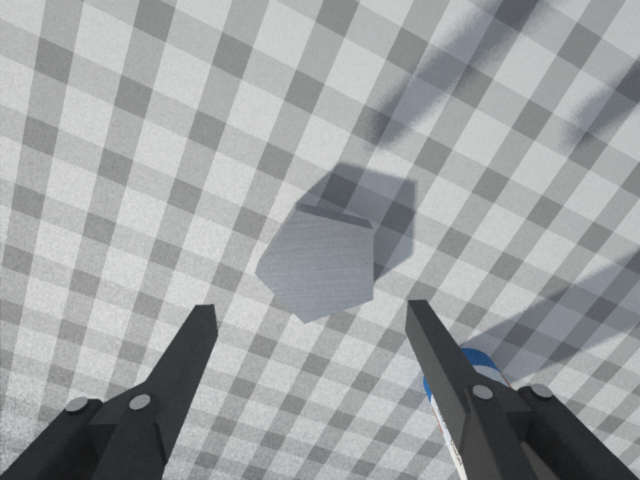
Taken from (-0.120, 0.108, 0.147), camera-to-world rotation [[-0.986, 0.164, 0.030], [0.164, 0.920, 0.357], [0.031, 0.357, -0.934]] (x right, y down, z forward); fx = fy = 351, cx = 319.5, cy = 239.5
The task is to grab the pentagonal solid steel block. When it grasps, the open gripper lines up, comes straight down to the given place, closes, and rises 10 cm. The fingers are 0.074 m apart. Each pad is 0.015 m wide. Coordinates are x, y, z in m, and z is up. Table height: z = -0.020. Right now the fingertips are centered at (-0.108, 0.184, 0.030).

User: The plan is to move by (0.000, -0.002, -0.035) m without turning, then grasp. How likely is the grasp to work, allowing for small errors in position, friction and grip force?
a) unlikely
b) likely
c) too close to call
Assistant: c

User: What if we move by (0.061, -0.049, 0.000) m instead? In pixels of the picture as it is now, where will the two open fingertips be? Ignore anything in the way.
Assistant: (5, 229) and (222, 225)

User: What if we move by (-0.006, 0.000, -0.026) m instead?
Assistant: (243, 285) and (404, 282)

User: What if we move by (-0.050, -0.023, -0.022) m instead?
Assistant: (330, 226) and (505, 223)

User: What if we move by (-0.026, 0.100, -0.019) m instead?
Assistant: (323, 448) and (459, 444)

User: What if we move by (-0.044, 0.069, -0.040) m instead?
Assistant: (343, 371) and (473, 367)

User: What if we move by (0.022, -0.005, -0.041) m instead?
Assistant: (189, 271) and (339, 268)

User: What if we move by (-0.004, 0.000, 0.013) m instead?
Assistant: (218, 339) and (426, 334)
